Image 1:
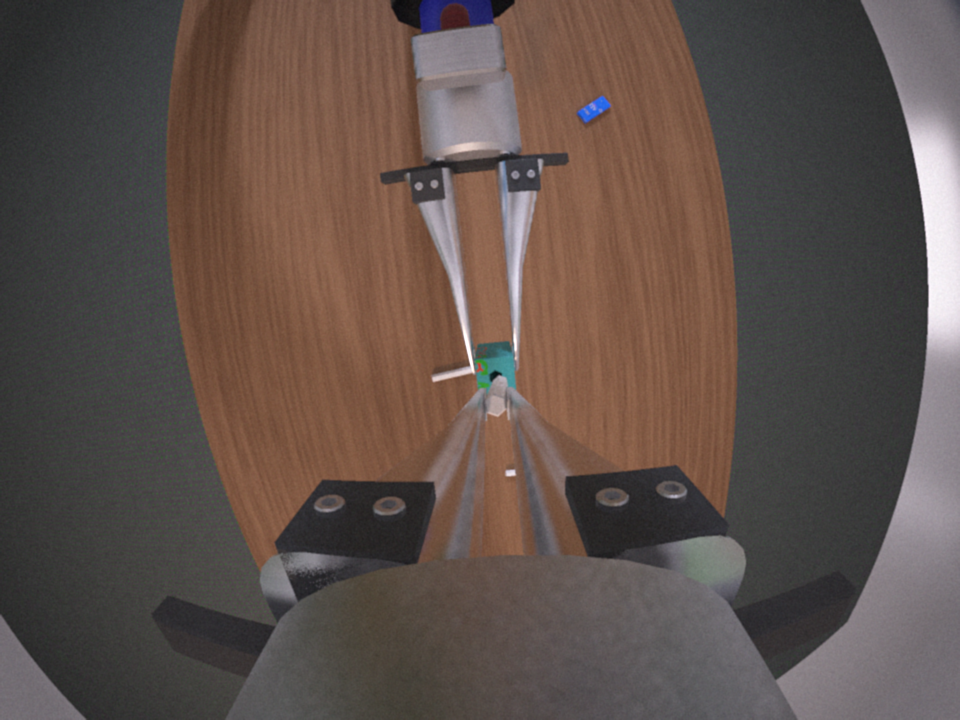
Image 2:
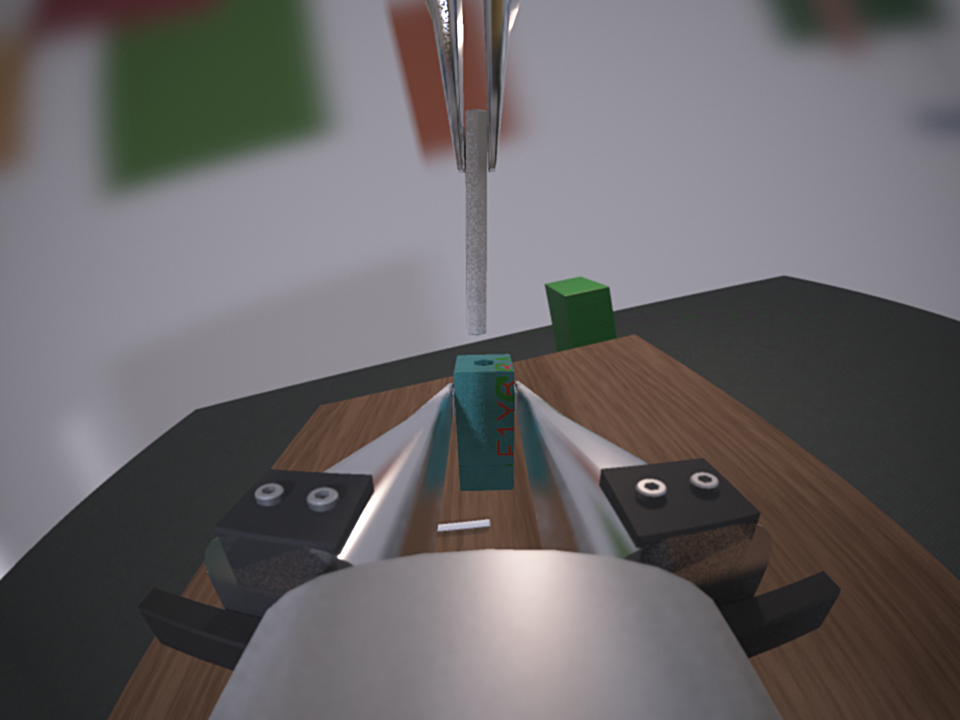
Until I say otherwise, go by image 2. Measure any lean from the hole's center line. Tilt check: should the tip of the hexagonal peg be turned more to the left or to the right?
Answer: right
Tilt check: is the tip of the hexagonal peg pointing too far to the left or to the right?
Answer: left
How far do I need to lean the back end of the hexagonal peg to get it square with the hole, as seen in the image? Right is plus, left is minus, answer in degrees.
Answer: -2°
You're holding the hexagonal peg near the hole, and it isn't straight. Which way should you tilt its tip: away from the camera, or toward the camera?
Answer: toward
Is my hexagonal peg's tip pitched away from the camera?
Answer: Yes.
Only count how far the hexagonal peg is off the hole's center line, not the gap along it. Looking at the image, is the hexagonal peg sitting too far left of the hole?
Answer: Yes
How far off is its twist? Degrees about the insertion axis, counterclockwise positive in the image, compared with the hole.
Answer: +6
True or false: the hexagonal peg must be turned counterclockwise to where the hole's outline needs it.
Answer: False
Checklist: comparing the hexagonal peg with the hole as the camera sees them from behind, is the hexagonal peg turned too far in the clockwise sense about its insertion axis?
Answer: No
